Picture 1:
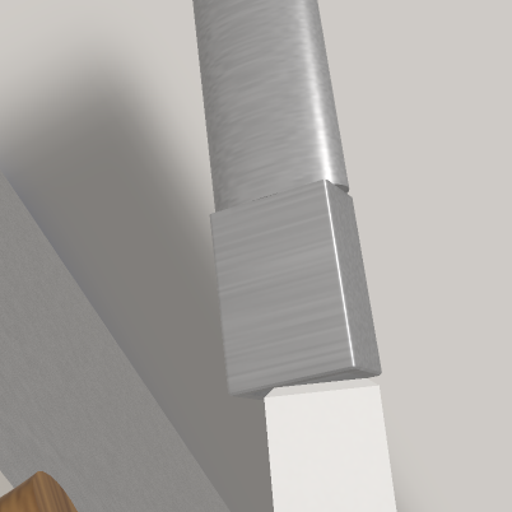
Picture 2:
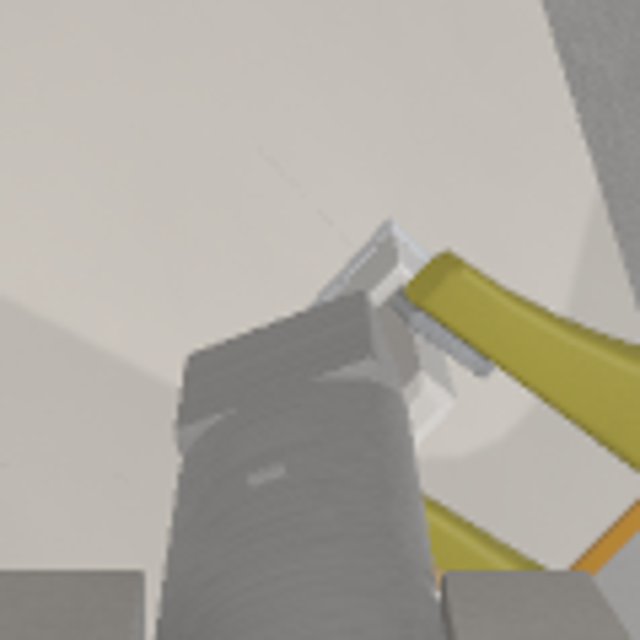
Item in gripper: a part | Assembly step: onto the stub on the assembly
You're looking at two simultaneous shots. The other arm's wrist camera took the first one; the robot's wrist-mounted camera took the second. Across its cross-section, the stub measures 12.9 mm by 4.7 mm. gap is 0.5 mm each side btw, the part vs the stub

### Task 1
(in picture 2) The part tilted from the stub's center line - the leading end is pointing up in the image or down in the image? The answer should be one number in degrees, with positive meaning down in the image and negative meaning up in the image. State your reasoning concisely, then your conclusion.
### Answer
Leading end at [293, 369]
50 mm back along its center line: [293, 548]
If it were straight, that would be at [293, 519]
The difference has a component of 29.2 px down in the image
At about 13.17 px/mm, that's 29.2 / 13.17 = 2.2 mm
Its back end leans asin(2.2 / 50) = 3° that way, so its leading end points up in the image
Answer: -3
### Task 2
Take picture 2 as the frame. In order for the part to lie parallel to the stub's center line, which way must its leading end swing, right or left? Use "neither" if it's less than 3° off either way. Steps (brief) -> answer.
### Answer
Leading end at [293, 369]
50 mm back along its center line: [293, 548]
If it were straight, that would be at [293, 519]
The difference has a component of 0.1 px left
At about 13.71 px/mm, that's 0.1 / 13.71 = 0.0 mm
Its back end leans asin(0.0 / 50) = 0° that way
Answer: neither
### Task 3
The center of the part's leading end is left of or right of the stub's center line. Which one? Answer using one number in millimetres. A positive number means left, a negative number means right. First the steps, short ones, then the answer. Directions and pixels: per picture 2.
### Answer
Leading end at [293, 369], stub at [393, 438]
Gap along the axis ≈ 2.2 mm
Pushed straight on, it lands at [293, 364]
Its miss has a component of 100.8 px left
Scale that way ≈ 10.64 px/mm
Offset = 100.8 / 10.64 = 9.5 mm
Answer: 9.5
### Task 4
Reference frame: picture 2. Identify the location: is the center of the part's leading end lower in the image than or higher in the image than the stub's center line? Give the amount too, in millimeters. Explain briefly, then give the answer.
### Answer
Leading end at [293, 369], stub at [393, 438]
Gap along the axis ≈ 2.2 mm
Pushed straight on, it lands at [293, 364]
Its miss has a component of 74.1 px up in the image
Scale that way ≈ 10.42 px/mm
Offset = 74.1 / 10.42 = 7.1 mm
Answer: 7.1 mm higher
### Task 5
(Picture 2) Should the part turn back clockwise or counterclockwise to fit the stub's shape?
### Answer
counterclockwise
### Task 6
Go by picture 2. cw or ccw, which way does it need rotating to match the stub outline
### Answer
ccw
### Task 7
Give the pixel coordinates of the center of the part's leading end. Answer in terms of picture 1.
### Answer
[306, 385]
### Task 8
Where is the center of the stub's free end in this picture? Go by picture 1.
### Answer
[320, 384]
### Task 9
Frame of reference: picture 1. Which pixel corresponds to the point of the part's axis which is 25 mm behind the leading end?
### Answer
[281, 204]
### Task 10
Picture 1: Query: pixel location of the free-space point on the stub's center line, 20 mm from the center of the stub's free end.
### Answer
[301, 222]
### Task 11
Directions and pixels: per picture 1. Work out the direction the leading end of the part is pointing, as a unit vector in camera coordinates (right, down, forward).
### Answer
[0.14, 0.93, -0.35]
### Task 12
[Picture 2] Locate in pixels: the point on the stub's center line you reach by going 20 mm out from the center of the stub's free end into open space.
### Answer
[402, 495]
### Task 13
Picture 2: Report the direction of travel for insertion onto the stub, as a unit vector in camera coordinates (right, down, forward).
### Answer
[0.00, -0.34, 0.94]
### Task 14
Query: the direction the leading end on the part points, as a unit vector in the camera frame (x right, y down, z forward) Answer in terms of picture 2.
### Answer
[0.00, -0.38, 0.92]
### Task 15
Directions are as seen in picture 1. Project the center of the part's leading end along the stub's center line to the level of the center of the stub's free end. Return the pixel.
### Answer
[307, 403]
